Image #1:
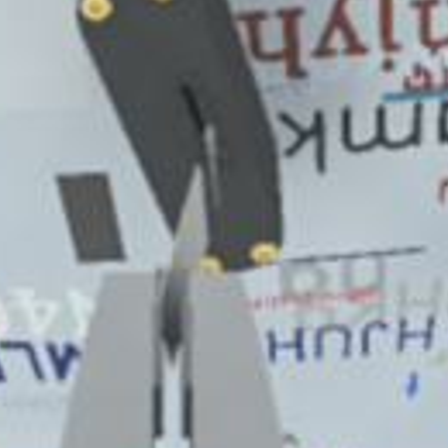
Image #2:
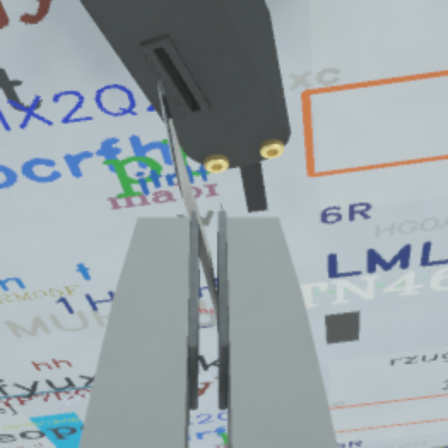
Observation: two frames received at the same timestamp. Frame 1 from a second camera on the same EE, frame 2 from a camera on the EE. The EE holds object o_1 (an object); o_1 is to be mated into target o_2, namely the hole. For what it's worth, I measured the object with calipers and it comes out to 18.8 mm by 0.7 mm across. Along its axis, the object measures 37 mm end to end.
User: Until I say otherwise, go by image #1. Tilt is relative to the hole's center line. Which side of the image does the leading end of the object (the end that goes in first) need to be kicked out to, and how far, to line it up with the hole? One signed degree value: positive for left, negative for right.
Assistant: 9°
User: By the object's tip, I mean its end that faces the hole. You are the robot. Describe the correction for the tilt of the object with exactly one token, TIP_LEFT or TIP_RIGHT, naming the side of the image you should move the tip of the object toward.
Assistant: TIP_LEFT
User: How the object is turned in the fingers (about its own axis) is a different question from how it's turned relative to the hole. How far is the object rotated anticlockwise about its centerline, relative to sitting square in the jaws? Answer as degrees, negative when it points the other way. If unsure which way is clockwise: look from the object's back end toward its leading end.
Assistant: +6
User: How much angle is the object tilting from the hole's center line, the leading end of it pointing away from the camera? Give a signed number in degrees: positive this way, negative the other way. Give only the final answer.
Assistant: -11
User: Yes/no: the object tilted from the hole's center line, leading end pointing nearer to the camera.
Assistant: Yes
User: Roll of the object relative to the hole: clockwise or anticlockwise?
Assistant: Clockwise
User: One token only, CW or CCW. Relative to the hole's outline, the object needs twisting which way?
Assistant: CCW
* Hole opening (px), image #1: (202, 129)
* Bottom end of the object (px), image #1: (214, 163)
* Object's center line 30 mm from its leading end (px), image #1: (176, 297)
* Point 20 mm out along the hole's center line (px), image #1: (197, 191)
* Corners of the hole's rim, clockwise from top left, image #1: (179, 86), (189, 83), (223, 170), (213, 172)
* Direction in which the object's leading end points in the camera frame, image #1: [0.23, -0.63, 0.74]
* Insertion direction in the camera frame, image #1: [0.07, -0.49, 0.87]
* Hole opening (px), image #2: (178, 82)
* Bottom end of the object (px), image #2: (166, 121)
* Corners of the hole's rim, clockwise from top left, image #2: (152, 50), (163, 47), (201, 110), (192, 113)
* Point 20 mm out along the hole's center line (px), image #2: (183, 172)
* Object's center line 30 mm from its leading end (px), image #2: (204, 252)
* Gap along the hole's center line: 9.8 mm
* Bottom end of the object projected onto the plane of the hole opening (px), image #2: (164, 79)
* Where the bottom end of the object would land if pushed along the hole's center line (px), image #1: (215, 135)
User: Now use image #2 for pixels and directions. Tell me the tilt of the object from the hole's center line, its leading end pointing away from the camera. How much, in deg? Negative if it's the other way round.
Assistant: +11
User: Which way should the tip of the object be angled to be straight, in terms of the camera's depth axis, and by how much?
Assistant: Toward the camera, 11°
